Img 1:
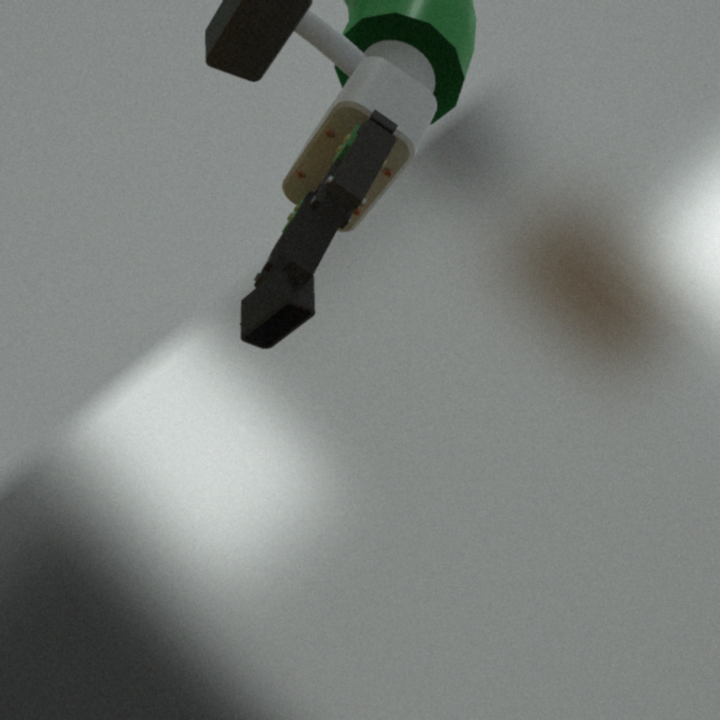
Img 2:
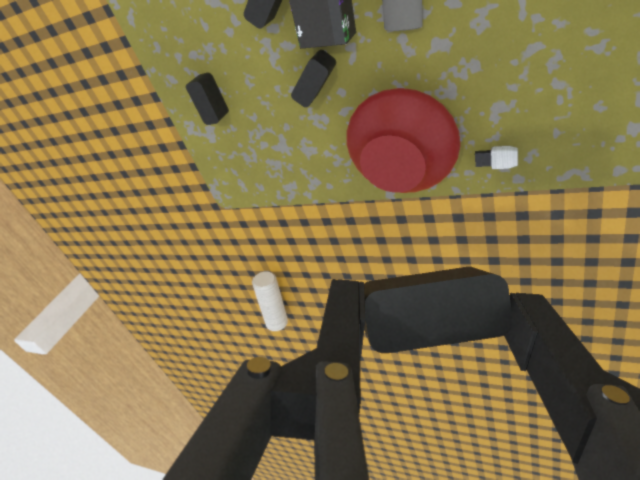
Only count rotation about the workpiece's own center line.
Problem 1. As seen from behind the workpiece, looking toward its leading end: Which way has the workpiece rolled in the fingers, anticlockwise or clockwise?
anticlockwise
